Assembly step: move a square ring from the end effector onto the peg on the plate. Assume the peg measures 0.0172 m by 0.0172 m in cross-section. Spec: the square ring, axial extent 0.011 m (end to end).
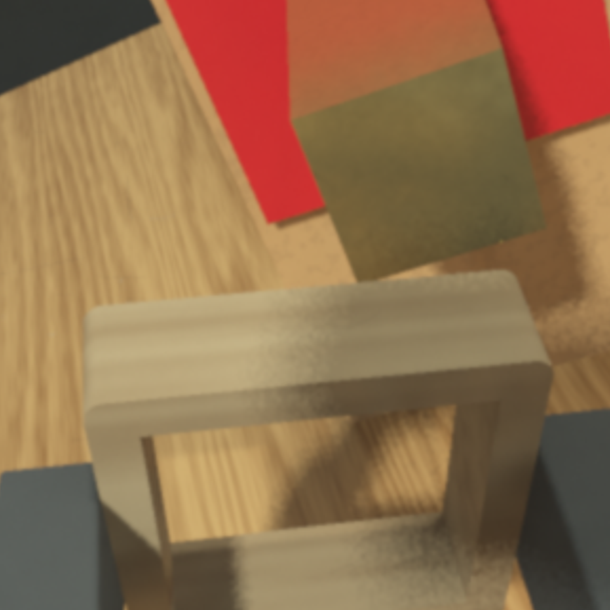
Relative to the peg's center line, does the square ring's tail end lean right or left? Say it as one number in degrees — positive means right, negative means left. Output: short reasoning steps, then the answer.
Leading end at (306, 434)
10 mm back along its center line: (322, 523)
If it were straight, that would be at (309, 518)
The difference has a component of 11.6 px right
At about 12.25 px/mm, that's 11.6 / 12.25 = 0.9 mm
Its tail end leans asin(0.9 / 10) = 5° that way, so its leading end points left
Answer: 5
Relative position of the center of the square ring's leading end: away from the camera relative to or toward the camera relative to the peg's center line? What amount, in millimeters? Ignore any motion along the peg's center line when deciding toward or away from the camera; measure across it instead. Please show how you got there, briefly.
Leading end at (306, 434), peg at (424, 176)
Gap along the axis ≈ 9.9 mm
Pushed straight on, it lands at (303, 362)
Its miss has a component of 171.0 px away from the camera
Scale that way ≈ 9.29 px/mm
Offset = 171.0 / 9.29 = 18.4 mm
Answer: Away, 18.4 mm
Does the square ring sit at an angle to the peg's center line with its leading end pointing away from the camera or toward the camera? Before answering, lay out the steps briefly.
Leading end at (306, 434)
10 mm back along its center line: (322, 523)
If it were straight, that would be at (309, 518)
The difference has a component of 6.6 px away from the camera
At about 8.28 px/mm, that's 6.6 / 8.28 = 0.8 mm
Its tail end leans asin(0.8 / 10) = 5° that way, so its leading end points toward the camera
Answer: Toward
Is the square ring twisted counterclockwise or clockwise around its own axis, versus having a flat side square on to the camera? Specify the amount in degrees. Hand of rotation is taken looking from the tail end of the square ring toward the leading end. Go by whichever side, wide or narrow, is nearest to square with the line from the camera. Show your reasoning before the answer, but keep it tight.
Across its leading end, its midline runs from (111, 454) to (494, 415)
Square to the camera, that would run from (115, 468) to (495, 400)
So it's rolled about 6° clockwise
Answer: Clockwise, 6°
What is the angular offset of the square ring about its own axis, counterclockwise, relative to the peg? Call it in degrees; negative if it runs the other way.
-19
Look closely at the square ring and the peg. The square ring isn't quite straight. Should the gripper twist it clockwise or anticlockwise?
anticlockwise
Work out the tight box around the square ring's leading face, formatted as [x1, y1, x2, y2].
[80, 265, 519, 569]
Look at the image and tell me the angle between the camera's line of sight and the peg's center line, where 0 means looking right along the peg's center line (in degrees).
31°
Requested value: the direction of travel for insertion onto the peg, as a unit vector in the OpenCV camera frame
[-0.05, -0.68, 0.73]
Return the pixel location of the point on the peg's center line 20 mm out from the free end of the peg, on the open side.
(454, 325)
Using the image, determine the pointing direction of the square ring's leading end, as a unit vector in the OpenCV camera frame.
[-0.15, -0.73, 0.67]
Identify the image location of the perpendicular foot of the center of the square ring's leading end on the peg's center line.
(437, 243)
